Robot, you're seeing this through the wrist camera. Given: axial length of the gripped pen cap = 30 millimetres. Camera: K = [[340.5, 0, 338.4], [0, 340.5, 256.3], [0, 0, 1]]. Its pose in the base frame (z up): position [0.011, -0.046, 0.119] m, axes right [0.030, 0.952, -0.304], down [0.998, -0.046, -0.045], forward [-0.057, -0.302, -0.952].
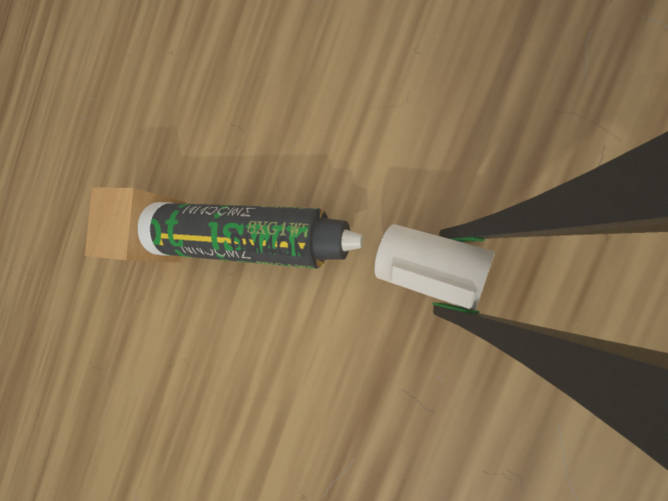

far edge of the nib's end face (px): [363, 241]
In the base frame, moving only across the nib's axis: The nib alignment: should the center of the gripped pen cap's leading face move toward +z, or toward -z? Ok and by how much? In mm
0 mm
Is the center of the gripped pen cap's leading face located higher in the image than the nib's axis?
no
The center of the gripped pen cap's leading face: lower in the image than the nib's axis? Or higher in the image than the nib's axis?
lower
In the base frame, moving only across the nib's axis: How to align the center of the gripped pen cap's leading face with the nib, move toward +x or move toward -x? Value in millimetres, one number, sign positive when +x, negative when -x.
-3
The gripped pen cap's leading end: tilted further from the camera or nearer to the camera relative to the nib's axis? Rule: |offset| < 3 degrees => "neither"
further
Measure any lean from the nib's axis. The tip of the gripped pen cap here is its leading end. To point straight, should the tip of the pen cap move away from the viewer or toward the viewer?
toward
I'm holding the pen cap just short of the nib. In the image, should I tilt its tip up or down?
Down
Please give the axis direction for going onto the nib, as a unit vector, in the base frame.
[-0.12, -0.99, 0.00]
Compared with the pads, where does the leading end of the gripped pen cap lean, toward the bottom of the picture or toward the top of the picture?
up
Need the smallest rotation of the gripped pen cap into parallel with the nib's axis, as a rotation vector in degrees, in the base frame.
[-6, 1, 13]
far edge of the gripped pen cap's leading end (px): [393, 252]
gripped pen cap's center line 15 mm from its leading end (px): [433, 265]
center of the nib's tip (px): [361, 241]
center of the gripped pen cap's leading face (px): [386, 251]
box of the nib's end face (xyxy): [360, 234, 363, 247]
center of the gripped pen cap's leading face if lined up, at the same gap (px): [386, 242]
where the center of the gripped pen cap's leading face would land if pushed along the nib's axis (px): [361, 249]
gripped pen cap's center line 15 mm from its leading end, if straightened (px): [435, 254]
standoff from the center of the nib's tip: 8 mm
